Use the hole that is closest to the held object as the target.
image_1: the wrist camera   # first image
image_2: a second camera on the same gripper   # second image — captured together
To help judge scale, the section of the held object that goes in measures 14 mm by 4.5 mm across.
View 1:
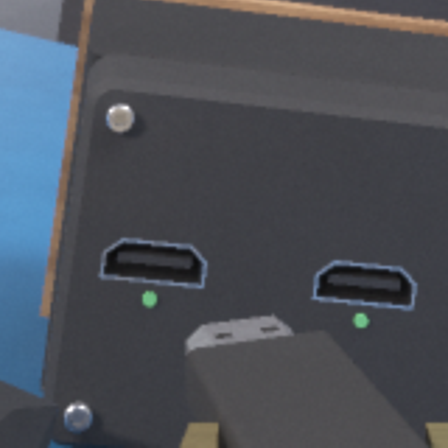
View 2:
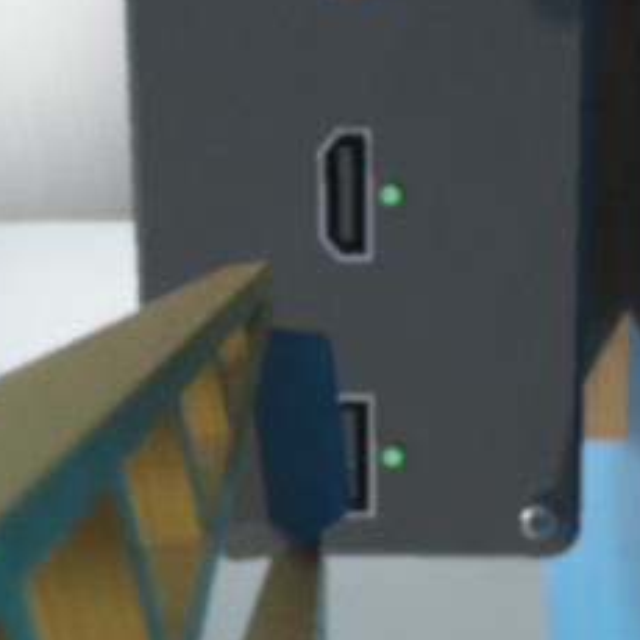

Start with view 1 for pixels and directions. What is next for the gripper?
Tilt the held object's tail end 11° left, pivoting on its tip. Roll it 8° clockwise, as seen from its tail end. Shift the held object 0.0098 m left and 0.0022 m towards the camera. Then guide it straight in.
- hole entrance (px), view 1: (154, 262)
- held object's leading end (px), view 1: (237, 336)
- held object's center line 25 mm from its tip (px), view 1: (301, 428)
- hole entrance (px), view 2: (349, 456)
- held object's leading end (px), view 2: (322, 422)
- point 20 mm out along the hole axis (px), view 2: (334, 501)
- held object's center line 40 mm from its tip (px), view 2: (247, 444)
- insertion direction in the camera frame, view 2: [0.08, -0.23, 0.97]
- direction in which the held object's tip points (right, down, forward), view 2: [0.13, -0.04, 0.99]
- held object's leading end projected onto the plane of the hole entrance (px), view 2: (342, 377)
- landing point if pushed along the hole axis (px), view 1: (221, 264)
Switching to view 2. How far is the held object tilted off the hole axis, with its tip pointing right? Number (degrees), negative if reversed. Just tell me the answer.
3
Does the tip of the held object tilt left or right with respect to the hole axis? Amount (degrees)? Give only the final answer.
right, 3°
